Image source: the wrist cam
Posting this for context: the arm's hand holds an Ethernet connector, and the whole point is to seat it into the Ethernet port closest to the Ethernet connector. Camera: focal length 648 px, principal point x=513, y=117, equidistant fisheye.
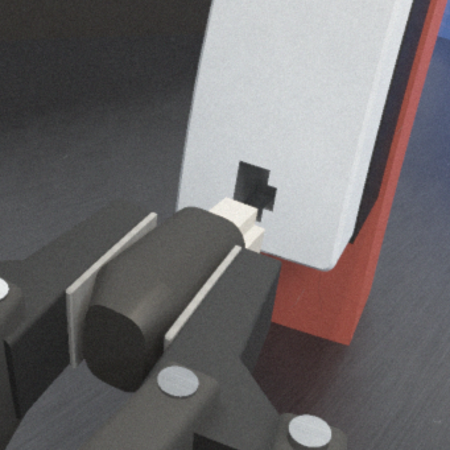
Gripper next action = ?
Twist the Ethernet connector 2° anticlockwise, as seen from its rear end. Shift the Ethernet connector 2.7 mm to the left and 2.7 mm toward the top of the picture. Then slide it straight in.
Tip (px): x=236, y=230
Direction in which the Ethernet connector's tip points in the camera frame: [-0.03, -0.18, 0.98]
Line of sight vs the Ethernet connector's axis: 30°
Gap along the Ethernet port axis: 15.5 mm
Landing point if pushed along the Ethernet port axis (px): x=263, y=204
